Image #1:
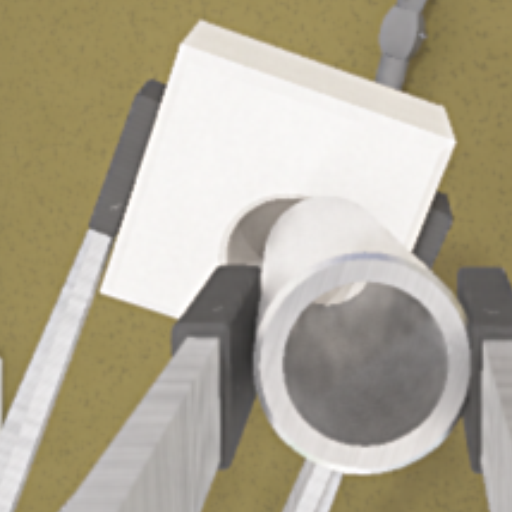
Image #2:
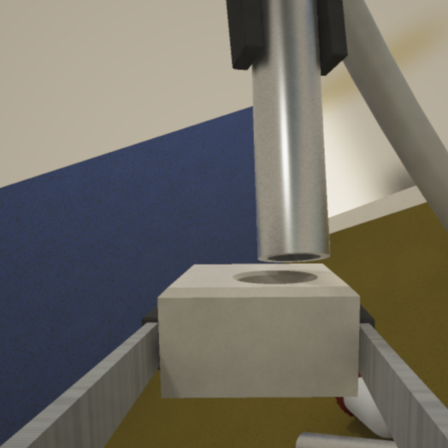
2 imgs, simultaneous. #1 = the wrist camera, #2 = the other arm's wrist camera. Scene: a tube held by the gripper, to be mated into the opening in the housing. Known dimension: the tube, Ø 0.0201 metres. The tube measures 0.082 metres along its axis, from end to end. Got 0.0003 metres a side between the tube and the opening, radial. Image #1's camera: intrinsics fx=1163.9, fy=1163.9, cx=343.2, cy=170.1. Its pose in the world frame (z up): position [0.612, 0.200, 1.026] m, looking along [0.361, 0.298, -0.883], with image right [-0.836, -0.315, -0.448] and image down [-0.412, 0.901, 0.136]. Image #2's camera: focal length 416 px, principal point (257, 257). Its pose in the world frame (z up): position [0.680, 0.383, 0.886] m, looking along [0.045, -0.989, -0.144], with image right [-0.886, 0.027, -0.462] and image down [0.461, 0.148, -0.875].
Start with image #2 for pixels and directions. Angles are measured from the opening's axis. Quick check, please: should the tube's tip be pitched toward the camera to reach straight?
No

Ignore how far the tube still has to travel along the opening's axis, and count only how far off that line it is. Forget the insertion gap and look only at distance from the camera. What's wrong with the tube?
Too far from the camera.

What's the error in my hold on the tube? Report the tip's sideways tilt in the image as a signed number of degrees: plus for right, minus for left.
2°
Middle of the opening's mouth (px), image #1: (288, 260)
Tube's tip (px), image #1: (327, 258)
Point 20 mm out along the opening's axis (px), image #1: (281, 307)
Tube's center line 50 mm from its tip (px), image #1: (345, 307)
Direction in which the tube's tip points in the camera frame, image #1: [-0.06, -0.04, 1.00]
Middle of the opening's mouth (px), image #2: (274, 276)
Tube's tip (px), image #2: (293, 257)
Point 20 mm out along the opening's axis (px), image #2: (274, 201)
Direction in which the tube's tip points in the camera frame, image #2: [0.03, 0.99, -0.13]
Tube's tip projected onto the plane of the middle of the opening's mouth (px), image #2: (293, 274)
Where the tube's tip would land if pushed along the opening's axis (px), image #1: (327, 248)
